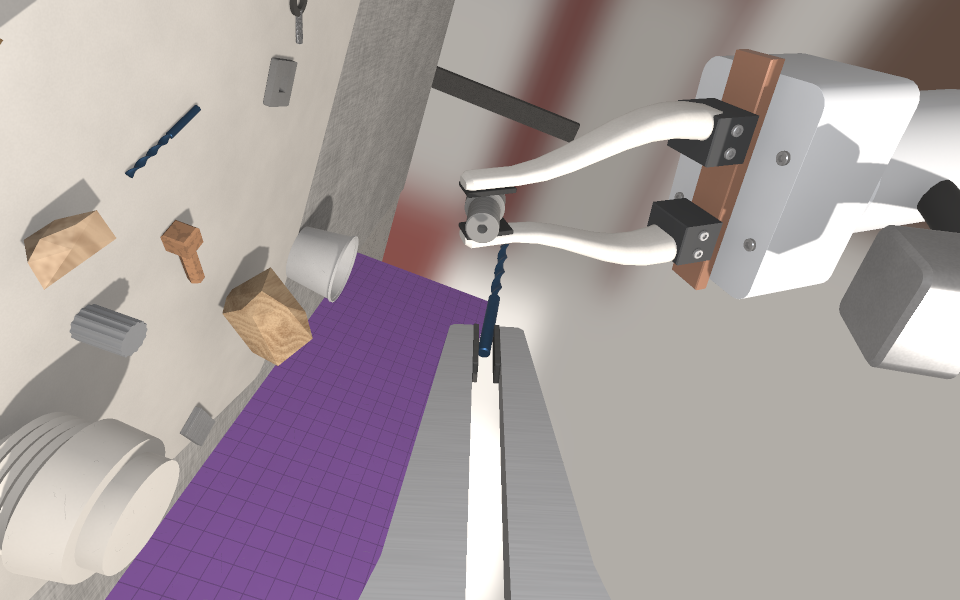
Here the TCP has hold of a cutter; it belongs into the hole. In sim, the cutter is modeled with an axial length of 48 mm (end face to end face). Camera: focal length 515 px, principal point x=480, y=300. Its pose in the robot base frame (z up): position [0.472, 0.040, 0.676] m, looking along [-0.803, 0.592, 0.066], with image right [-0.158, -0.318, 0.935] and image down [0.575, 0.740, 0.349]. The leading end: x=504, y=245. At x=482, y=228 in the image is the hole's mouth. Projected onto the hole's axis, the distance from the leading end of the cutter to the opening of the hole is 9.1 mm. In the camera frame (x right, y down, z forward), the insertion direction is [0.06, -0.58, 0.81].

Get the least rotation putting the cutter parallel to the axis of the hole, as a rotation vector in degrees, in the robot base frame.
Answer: [0, -4, -3]
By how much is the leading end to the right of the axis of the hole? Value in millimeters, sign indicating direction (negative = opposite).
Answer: +7.4
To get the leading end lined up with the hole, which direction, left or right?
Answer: Left
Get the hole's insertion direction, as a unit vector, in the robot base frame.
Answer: [-1.00, 0.03, -0.09]
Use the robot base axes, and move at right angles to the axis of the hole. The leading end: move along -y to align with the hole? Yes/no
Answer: No
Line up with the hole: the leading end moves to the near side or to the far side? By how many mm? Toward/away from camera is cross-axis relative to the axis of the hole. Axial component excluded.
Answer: 0.3 mm to the near side
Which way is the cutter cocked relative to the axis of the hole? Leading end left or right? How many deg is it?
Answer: 4 degrees right
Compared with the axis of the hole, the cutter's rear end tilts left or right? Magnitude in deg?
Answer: 4 degrees left
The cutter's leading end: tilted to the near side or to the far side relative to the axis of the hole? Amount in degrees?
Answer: 2 degrees to the near side
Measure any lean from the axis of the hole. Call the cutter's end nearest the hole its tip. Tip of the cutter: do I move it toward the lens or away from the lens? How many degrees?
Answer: Away from the lens, 2°
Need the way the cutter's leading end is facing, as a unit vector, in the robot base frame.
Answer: [-1.00, -0.02, -0.03]
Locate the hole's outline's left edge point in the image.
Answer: x=476, y=228
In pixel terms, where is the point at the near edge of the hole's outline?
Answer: x=482, y=224
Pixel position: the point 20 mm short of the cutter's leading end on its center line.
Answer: x=497, y=283
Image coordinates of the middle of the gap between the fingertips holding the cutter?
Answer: x=485, y=333
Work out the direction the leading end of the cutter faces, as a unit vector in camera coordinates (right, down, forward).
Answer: [0.14, -0.60, 0.79]
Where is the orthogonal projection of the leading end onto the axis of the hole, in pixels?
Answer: x=480, y=242
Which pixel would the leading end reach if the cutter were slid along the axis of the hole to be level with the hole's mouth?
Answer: x=505, y=231
